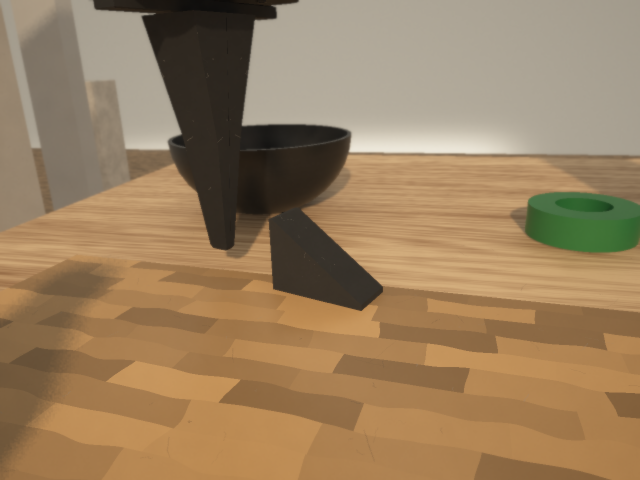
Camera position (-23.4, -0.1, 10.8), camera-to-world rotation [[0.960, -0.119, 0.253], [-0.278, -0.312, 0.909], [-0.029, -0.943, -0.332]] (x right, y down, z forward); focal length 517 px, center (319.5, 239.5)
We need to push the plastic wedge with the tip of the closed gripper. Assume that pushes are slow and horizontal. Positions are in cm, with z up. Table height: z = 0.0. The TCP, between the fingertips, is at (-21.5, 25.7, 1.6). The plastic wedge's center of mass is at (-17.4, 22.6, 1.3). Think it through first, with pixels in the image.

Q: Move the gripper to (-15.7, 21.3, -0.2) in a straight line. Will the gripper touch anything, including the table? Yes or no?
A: Path of the gripper's tip: (222, 248) to (356, 296)
Height above the table: 1.6 cm to -0.2 cm
After 2.7 cm, a finger hits the plastic wedge at (284, 212).
Answer: Yes
